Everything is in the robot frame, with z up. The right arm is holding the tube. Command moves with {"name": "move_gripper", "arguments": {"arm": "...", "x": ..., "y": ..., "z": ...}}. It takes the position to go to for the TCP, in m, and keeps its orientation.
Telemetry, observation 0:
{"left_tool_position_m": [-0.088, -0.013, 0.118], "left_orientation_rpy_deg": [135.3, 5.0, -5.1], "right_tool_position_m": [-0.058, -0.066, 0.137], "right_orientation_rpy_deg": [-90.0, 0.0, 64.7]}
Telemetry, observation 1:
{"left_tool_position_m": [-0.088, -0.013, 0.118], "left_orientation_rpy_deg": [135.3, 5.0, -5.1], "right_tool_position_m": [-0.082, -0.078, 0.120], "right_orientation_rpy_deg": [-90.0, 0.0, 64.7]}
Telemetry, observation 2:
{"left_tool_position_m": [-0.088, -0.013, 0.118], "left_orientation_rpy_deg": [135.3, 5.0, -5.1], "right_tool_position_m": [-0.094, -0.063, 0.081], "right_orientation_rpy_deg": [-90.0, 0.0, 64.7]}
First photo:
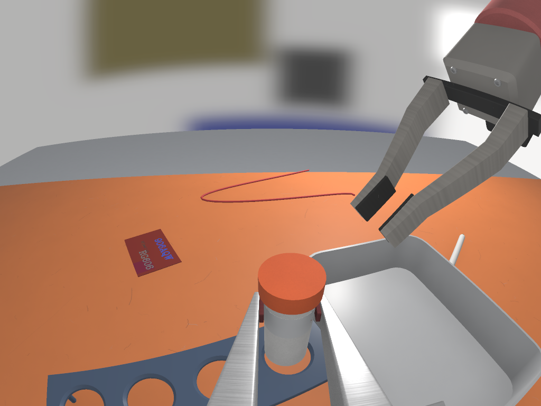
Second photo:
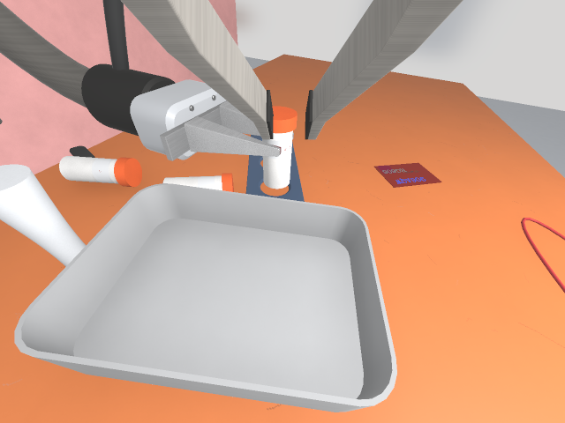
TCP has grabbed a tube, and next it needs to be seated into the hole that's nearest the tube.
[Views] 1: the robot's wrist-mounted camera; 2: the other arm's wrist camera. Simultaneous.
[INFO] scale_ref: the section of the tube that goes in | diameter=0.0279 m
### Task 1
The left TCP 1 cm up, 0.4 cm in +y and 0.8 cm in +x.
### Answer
{"name": "move_gripper", "arguments": {"arm": "left", "x": -0.080, "y": -0.009, "z": 0.128}}
